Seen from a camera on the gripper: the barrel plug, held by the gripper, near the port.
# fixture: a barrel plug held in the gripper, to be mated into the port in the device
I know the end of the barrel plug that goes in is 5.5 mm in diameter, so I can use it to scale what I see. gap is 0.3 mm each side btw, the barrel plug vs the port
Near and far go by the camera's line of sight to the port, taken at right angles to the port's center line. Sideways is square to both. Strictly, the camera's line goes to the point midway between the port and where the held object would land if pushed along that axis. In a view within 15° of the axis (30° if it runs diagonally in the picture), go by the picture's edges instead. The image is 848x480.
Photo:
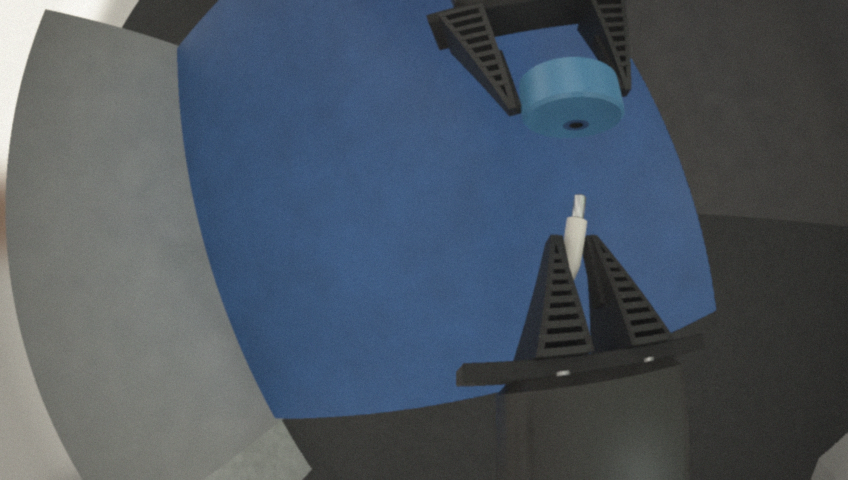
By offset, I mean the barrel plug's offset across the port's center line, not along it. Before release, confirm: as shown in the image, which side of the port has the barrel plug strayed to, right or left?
Left

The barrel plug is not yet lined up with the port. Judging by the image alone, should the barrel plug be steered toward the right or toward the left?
Toward the right

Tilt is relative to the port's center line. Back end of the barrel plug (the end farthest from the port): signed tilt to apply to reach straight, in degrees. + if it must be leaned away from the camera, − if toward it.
9.3°

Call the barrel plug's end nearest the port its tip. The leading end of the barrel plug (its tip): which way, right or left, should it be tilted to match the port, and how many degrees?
Left, 10.5°

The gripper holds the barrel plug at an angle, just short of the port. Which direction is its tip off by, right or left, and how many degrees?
Right, 10.5 degrees

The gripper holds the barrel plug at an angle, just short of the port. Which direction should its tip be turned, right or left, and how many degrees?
Left, 10.5 degrees

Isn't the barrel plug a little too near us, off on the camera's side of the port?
No
